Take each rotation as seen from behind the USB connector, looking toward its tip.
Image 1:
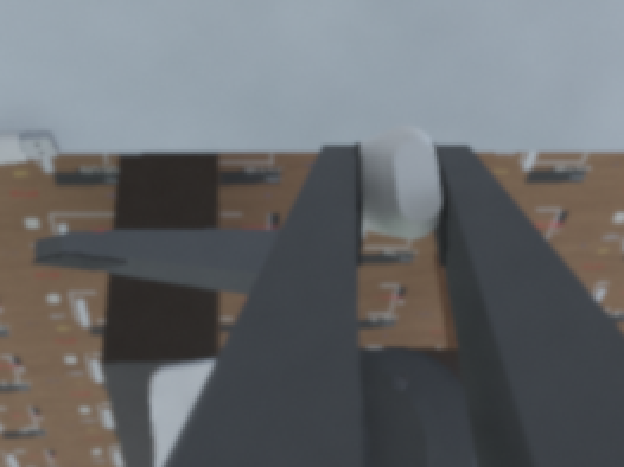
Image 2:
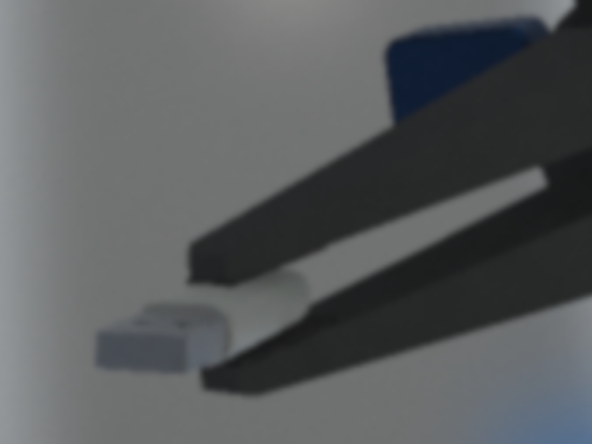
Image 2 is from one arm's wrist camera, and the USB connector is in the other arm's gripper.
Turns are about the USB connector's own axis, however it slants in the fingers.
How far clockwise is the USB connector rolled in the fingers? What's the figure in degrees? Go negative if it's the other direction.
-6
